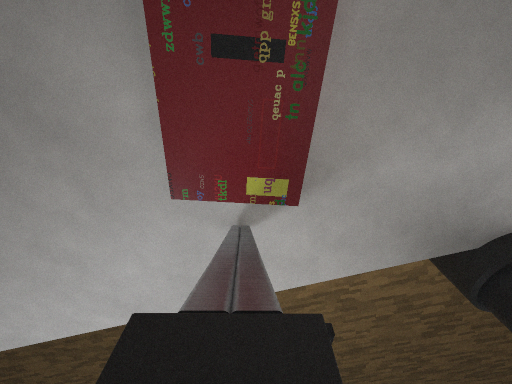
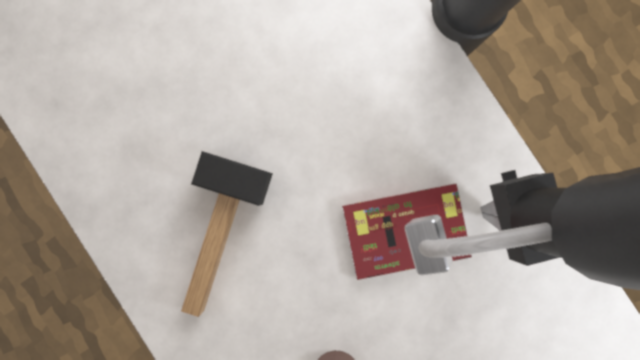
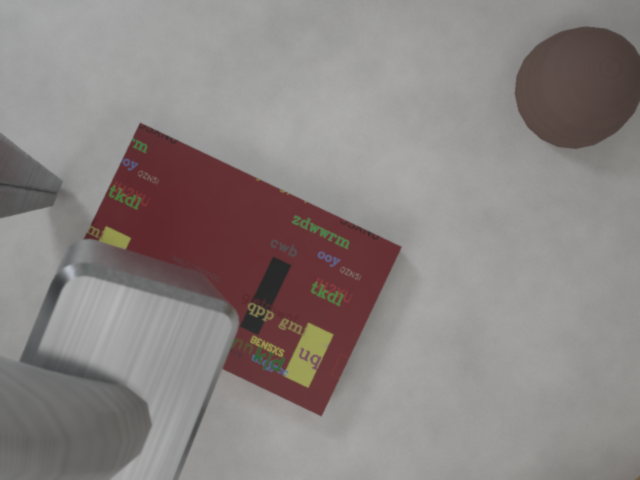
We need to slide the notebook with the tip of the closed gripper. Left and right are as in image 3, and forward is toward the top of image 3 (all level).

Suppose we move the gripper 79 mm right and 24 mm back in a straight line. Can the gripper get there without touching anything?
No.
